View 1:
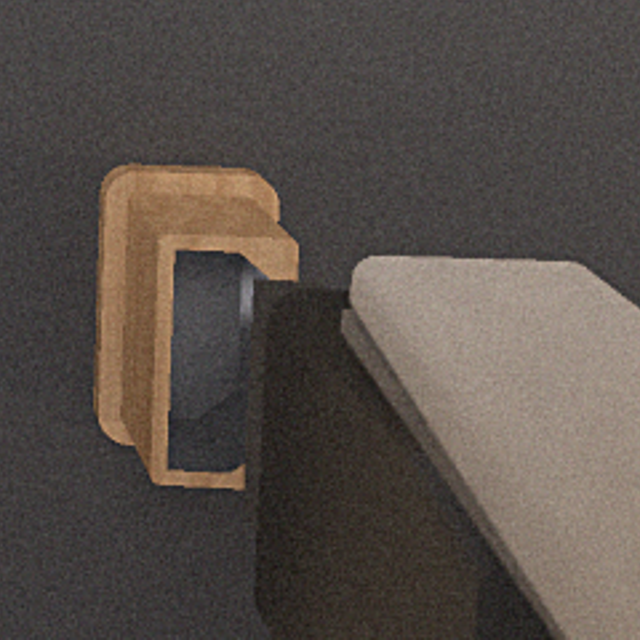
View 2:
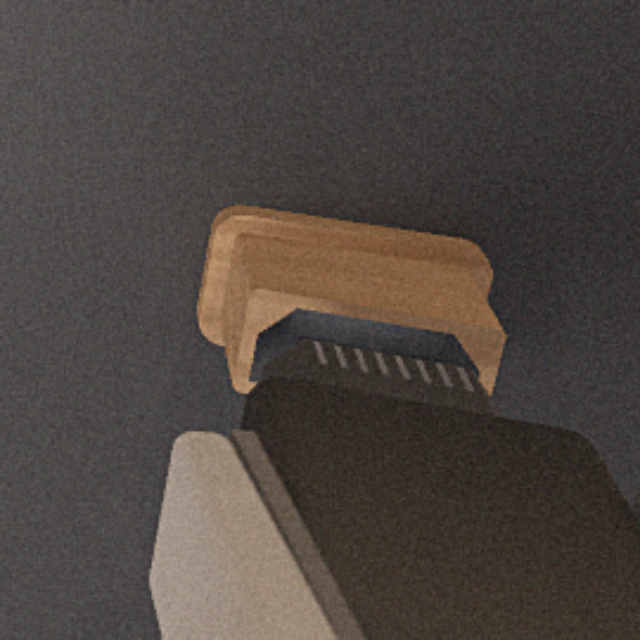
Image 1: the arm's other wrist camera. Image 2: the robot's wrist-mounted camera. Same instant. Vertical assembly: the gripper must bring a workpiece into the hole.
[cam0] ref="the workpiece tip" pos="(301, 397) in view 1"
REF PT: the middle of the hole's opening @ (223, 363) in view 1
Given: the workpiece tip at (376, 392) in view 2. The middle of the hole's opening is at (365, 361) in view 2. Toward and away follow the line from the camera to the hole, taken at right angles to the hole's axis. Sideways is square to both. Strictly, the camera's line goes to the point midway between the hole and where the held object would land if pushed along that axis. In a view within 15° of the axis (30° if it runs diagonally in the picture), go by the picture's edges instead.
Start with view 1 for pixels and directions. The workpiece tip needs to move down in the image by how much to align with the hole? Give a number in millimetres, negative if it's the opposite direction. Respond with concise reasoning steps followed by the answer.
Tip at (301, 397), hole at (223, 363)
Gap along the axis ≈ 10.4 mm
Pushed straight in, it lands at (260, 345)
Its miss has a component of 19.2 px up in the image
Scale that way ≈ 11.17 px/mm
Offset = 19.2 / 11.17 = 1.7 mm
Final answer: 1.7
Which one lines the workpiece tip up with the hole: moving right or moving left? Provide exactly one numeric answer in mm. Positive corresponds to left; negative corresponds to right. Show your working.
Tip at (301, 397), hole at (223, 363)
Gap along the axis ≈ 10.4 mm
Pushed straight in, it lands at (260, 345)
Its miss has a component of 36.4 px right
Scale that way ≈ 12.03 px/mm
Offset = 36.4 / 12.03 = 3.0 mm
Final answer: 3.0
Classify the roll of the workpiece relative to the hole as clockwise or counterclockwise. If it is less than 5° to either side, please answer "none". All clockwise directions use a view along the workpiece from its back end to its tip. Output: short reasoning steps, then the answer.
Across its tip, its midline runs from (246, 394) to (356, 400)
Matched to the hole, that would run from (246, 395) to (356, 400)
So it's rolled about 0°
Final answer: none
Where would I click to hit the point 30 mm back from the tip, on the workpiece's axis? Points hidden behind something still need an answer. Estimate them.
(468, 611)
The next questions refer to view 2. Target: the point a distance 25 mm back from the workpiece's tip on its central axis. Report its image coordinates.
(453, 590)
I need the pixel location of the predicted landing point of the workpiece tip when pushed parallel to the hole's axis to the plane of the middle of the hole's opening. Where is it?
(352, 330)
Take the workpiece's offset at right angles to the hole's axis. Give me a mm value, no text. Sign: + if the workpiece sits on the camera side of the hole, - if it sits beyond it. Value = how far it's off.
3.5
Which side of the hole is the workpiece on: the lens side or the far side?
the lens side
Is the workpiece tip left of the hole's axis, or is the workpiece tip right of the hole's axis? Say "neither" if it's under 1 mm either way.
neither
